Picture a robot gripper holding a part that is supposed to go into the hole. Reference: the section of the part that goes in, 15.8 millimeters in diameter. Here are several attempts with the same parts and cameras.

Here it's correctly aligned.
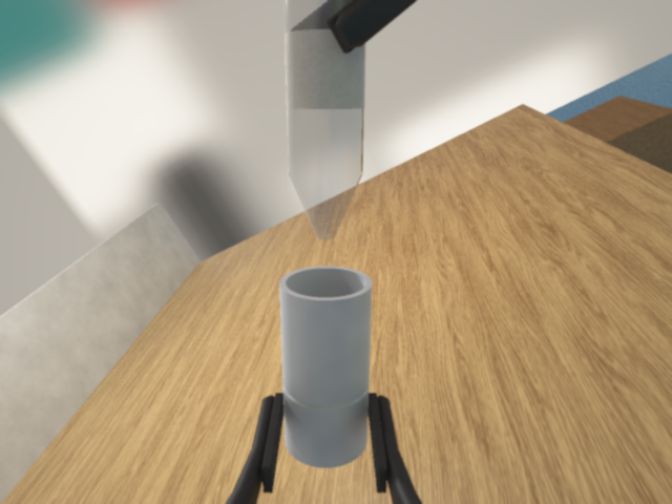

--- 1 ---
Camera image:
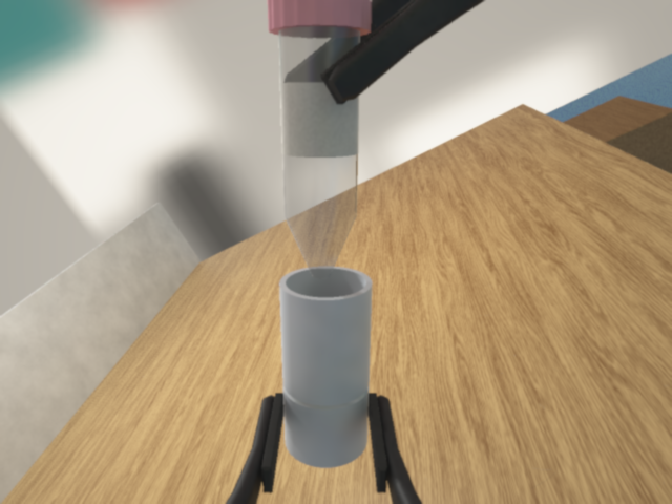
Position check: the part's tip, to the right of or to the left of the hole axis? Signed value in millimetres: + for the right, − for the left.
-1.1
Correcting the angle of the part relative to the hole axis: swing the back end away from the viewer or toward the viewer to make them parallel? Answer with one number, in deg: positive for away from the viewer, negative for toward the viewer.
0.1
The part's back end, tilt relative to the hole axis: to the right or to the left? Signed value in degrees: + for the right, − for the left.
0.0
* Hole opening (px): (325, 281)

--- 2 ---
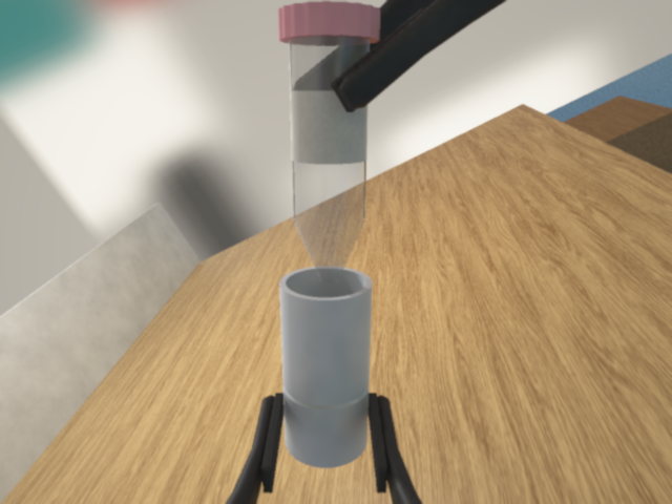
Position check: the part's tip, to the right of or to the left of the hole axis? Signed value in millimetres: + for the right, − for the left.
0.8
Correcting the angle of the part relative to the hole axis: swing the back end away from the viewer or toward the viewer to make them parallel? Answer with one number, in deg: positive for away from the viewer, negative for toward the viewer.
0.1
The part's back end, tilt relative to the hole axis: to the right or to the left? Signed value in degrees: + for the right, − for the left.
-0.1
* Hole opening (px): (325, 281)

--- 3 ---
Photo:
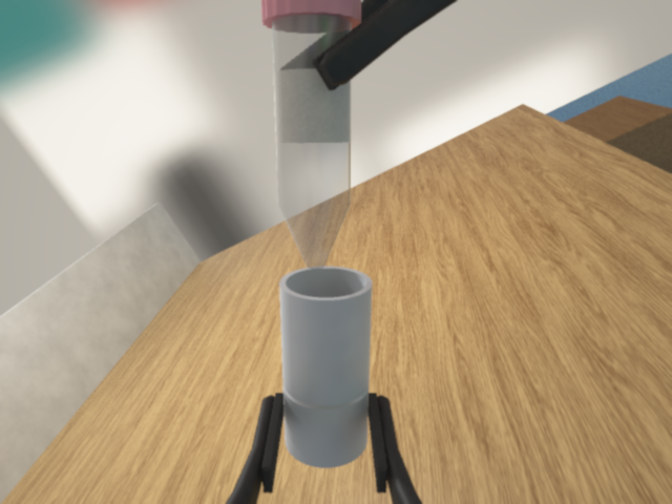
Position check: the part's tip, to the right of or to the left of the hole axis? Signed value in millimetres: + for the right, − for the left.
-2.4
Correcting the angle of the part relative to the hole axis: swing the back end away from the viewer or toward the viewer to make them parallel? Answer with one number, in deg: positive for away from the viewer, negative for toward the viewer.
-3.7
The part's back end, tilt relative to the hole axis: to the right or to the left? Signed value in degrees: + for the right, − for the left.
-0.4
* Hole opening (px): (325, 281)

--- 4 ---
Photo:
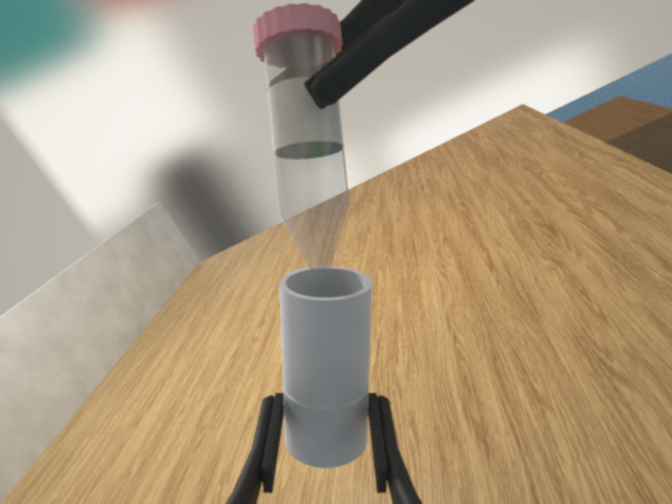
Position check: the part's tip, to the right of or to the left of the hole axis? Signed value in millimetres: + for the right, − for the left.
-1.1
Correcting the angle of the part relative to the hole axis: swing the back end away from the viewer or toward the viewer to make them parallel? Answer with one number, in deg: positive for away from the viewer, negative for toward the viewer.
-19.6
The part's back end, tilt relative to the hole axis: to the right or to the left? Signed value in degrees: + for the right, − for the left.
-5.5
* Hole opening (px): (325, 281)

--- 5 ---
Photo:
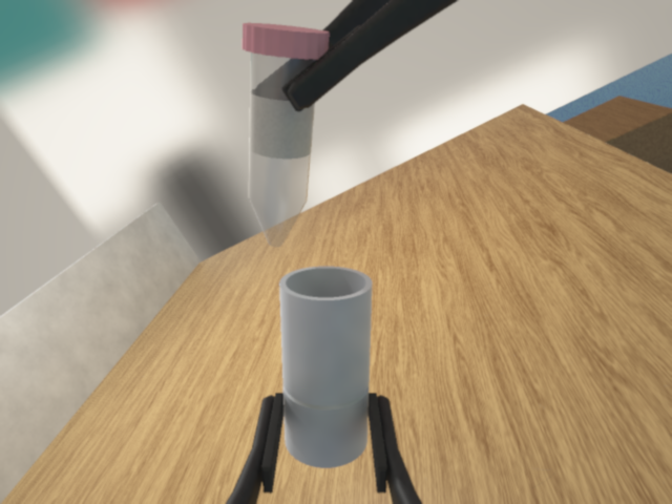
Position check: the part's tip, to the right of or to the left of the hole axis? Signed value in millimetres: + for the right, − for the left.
-12.5
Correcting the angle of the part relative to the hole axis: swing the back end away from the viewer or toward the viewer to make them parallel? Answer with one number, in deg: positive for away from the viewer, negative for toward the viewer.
10.4
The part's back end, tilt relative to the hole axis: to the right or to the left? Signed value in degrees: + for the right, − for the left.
4.8
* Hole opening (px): (325, 281)

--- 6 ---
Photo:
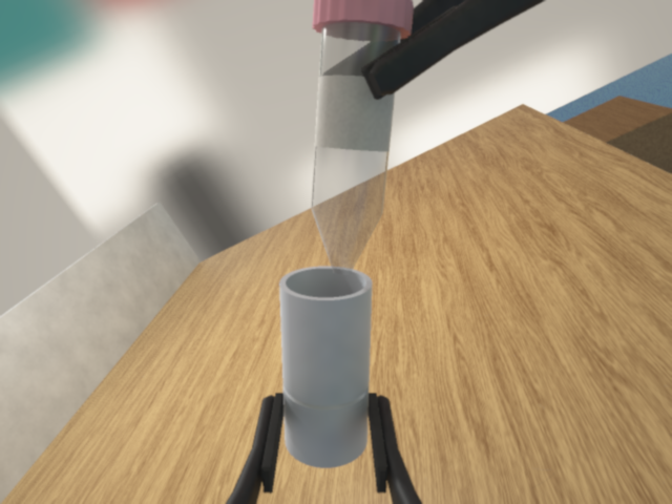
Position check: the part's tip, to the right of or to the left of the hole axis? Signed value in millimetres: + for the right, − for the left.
3.6
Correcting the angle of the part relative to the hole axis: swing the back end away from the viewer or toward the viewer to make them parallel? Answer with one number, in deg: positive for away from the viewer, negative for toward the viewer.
-4.0
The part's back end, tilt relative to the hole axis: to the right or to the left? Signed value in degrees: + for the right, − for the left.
4.0
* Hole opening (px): (325, 281)

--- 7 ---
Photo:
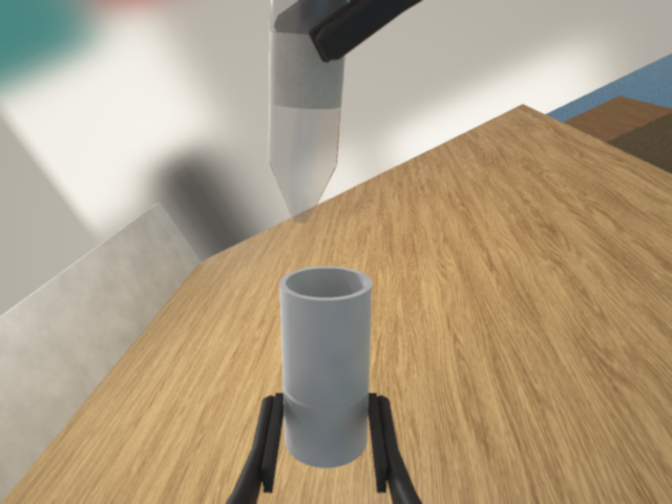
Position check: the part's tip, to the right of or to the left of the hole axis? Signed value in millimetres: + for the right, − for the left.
-5.8
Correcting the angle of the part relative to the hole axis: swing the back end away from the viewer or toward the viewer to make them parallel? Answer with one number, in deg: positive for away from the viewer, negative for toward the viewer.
7.6
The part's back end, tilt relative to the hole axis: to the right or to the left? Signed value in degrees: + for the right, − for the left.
3.4
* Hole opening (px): (325, 281)
